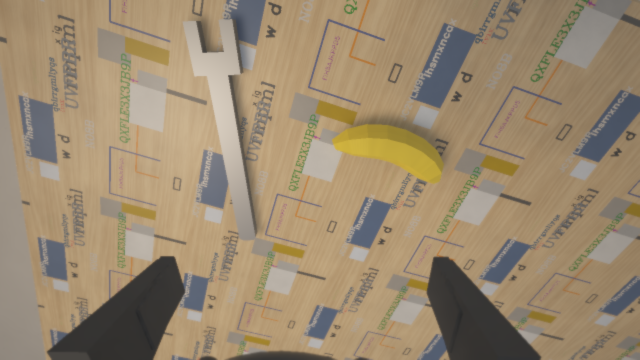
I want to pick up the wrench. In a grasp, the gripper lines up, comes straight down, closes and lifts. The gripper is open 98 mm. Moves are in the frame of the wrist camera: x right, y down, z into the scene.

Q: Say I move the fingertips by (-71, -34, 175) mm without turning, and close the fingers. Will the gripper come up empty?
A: No.

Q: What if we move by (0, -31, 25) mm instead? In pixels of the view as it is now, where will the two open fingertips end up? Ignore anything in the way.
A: (204, 193) and (410, 192)

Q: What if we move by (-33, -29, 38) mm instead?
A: (152, 196) and (339, 196)

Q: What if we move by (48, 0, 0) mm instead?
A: (300, 274) and (551, 275)

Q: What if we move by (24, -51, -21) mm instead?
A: (225, 140) and (528, 137)

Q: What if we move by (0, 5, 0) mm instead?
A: (181, 286) and (429, 287)

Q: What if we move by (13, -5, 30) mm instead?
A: (234, 245) and (433, 245)

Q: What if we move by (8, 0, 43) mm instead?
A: (232, 249) and (415, 249)

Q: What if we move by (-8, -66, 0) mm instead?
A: (161, 109) and (408, 106)
